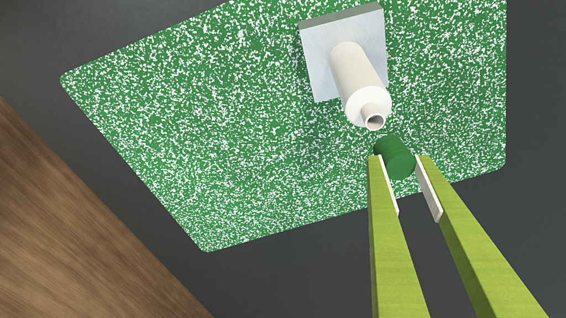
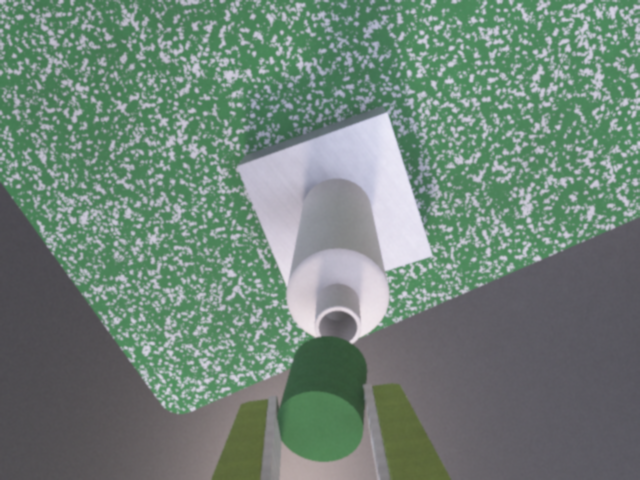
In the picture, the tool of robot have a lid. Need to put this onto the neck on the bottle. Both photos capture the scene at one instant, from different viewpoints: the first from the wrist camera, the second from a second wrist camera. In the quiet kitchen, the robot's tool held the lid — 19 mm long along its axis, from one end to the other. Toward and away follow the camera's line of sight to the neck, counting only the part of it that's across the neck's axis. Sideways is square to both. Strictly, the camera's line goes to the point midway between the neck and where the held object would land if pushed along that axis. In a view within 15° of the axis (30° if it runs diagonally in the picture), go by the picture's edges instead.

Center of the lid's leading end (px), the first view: (387,147)
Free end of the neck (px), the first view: (375,122)
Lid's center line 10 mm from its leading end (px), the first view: (394,157)
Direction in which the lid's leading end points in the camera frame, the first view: [-0.13, -0.58, 0.80]
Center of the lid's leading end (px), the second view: (329,367)
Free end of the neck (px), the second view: (338,327)
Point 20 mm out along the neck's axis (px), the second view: (338,373)
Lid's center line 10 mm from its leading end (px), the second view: (324,397)
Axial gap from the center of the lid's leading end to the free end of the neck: 21 mm
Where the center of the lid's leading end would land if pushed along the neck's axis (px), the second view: (330,319)
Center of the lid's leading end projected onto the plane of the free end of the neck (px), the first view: (377,126)

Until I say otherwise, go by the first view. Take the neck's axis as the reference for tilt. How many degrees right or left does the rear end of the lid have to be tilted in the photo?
6° left.

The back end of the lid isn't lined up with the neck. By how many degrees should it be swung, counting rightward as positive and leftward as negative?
-6°

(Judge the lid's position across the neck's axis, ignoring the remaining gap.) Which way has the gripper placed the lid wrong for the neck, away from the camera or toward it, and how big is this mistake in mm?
Away from the camera, 3 mm.

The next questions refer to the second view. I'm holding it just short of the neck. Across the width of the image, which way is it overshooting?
To the left.

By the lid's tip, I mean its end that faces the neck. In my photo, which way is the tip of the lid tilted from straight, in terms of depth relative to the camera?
Toward the camera

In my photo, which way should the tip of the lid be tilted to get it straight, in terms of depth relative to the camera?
Away from the camera
